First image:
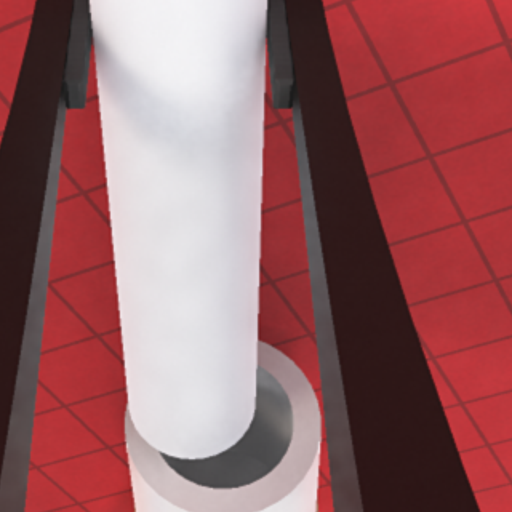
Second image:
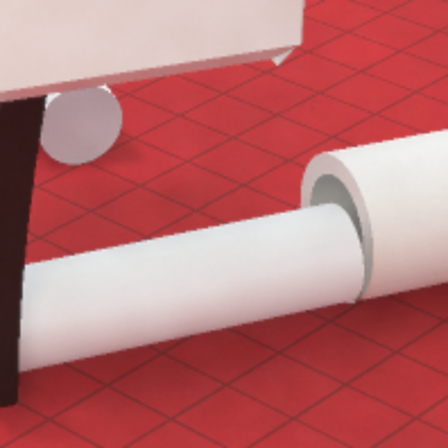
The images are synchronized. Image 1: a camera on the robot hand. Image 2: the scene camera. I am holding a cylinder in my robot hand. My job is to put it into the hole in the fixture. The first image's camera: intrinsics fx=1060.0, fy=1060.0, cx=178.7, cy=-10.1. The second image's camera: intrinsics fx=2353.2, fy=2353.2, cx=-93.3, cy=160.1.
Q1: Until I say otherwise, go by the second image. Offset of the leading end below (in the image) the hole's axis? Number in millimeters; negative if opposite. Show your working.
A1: Leading end at (340, 251), hole at (335, 227)
Gap along the axis ≈ 1.3 mm
Pushed straight in, it lands at (346, 250)
Its miss has a component of 24.5 px toward the bottom of the picture
Scale that way ≈ 4.93 px/mm
Offset = 24.5 / 4.93 = 5.0 mm
So: +5.0

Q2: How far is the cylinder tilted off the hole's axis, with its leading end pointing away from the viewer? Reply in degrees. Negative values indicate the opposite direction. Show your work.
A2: Leading end at (340, 251)
50 mm back along its center line: (111, 299)
If it were straight, that would be at (112, 297)
The difference has a component of 2.4 px away from the viewer
At about 1.78 px/mm, that's 2.4 / 1.78 = 1.3 mm
Its tail end leans asin(1.3 / 50) = 1° that way, so its leading end points toward the viewer
So: -1

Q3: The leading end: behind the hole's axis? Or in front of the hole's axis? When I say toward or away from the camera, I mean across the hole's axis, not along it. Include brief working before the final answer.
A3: The second image: leading end at (340, 251), hole at (335, 227)
The first image: leading end at (192, 398), hole at (222, 419)
Let g be the gap along the axis, d the offset away from the second image's camera, and s the offset downward in the second image
s ≈ 5.0 mm
In the second image it looks 0.1 mm out along the axis: 0.9 g + 0.44 d = 0.1
In the first image it looks -4.7 mm across the axis (right is positive): 0.84 d - 0.55 s = -4.7
Solving: g = 1.2 mm, d = -2.3 mm
So: in front
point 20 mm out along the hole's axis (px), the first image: (219, 345)
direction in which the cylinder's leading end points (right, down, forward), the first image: [0.03, 0.80, 0.60]
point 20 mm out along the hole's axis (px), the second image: (247, 245)
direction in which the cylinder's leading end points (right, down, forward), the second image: [0.95, -0.18, 0.25]
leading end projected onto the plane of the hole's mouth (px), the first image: (192, 403)

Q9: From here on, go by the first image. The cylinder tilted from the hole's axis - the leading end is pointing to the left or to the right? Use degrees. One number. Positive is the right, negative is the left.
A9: -1

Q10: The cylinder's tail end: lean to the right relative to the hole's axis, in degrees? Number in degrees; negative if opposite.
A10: +1
